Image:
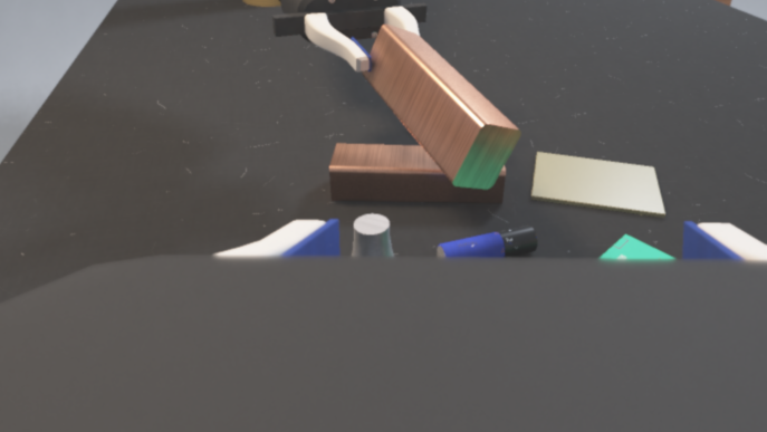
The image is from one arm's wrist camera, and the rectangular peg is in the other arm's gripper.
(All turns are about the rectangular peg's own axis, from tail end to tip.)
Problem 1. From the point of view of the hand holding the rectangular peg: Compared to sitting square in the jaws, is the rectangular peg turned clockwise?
No
